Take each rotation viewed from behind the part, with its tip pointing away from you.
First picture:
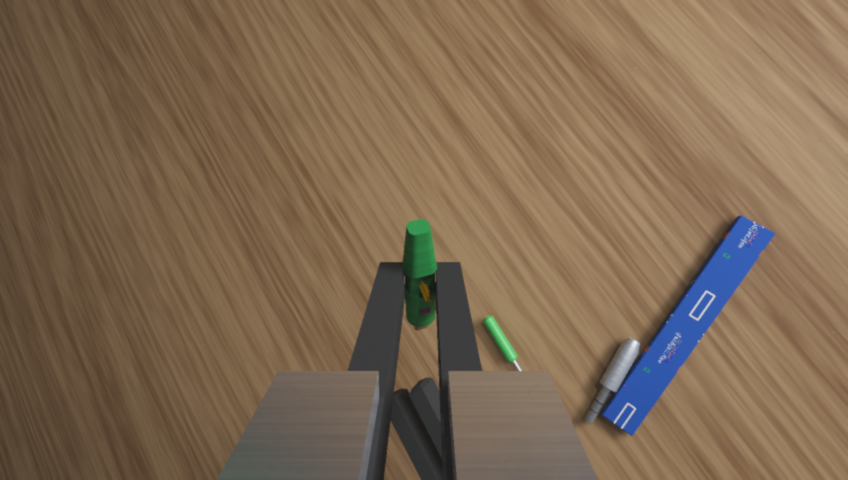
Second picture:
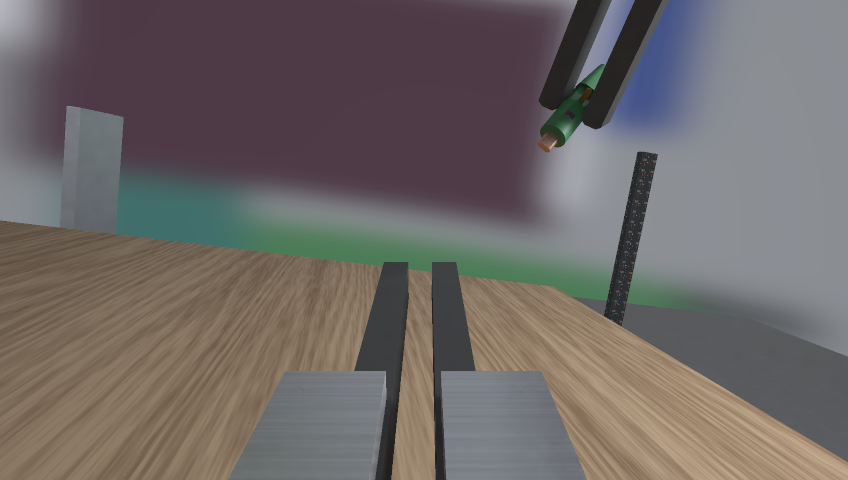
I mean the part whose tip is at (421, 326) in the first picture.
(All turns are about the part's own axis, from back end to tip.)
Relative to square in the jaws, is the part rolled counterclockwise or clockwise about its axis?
Counterclockwise
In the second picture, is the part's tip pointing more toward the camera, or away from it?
Toward
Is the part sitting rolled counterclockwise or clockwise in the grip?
Counterclockwise
